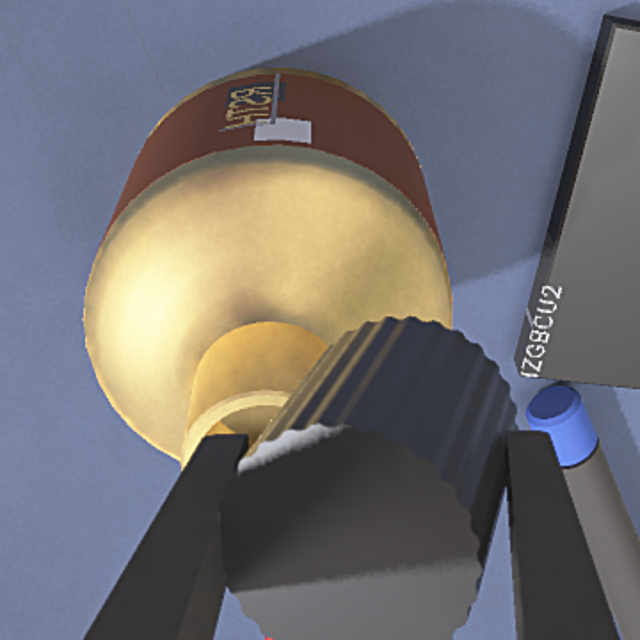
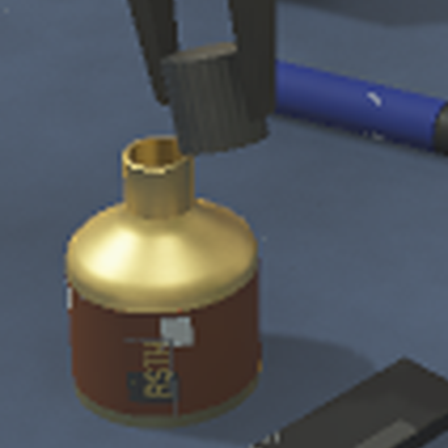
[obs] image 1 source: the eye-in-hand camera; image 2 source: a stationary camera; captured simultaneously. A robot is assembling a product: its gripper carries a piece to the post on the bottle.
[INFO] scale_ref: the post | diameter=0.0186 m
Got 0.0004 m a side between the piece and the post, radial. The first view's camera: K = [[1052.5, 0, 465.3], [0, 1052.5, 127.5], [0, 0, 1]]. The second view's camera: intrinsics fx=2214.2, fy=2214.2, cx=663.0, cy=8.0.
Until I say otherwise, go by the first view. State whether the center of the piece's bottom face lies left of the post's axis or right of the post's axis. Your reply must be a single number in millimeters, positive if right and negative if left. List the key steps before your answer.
Leading end at [410, 419], post at [264, 462]
Gap along the axis ≈ 4.3 mm
Pushed straight on, it lands at [407, 396]
Its miss has a component of 145.4 px right
Scale that way ≈ 8.85 px/mm
Offset = 145.4 / 8.85 = 16.4 mm
Final answer: 16.4
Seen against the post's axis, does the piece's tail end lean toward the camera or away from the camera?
Toward
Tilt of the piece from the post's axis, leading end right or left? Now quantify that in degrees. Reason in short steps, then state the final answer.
Leading end at [410, 419]
20 mm back along its center line: [361, 519]
If it were straight, that would be at [429, 548]
The difference has a component of 67.4 px left
At about 10.89 px/mm, that's 67.4 / 10.89 = 6.2 mm
Its tail end leans asin(6.2 / 20) = 18° that way, so its leading end points right
Final answer: 18° right
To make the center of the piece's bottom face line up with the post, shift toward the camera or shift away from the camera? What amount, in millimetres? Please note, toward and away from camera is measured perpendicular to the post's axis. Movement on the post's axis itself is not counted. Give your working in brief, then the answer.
The first view: leading end at [410, 419], post at [264, 462]
The second view: leading end at [224, 143], post at [158, 152]
Let g be the gap along the axis, d the offset away from the first view's camera, and s the offset to the right in the first view
s ≈ 16.4 mm
In the first view it looks -4.6 mm out along the axis: 0.6 g + 0.79 d - 0.08 s = -4.6
In the second view it looks 1.4 mm out along the axis: 0.88 g - 0.37 d - 0.31 s = 1.4
Solving: g = 4.3 mm, d = -7.4 mm
Final answer: 7.4 mm away
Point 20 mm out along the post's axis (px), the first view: [255, 593]
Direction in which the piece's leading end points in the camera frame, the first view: [0.18, -0.19, 0.97]
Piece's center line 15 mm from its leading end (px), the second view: [213, 88]
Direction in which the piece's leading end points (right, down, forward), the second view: [0.16, 0.97, 0.16]
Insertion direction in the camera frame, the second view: [-0.06, 0.90, 0.42]
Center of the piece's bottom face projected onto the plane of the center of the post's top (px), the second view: [224, 157]
